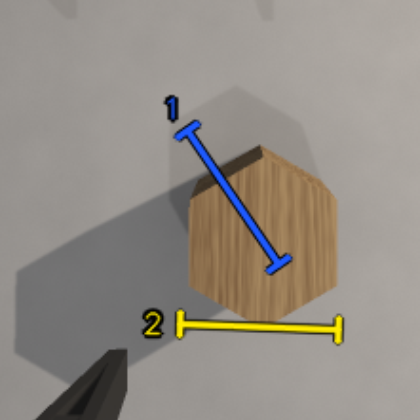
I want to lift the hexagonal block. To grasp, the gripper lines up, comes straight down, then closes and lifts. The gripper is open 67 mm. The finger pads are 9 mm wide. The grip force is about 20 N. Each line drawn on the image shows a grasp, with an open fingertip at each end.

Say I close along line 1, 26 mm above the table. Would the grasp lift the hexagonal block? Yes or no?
No
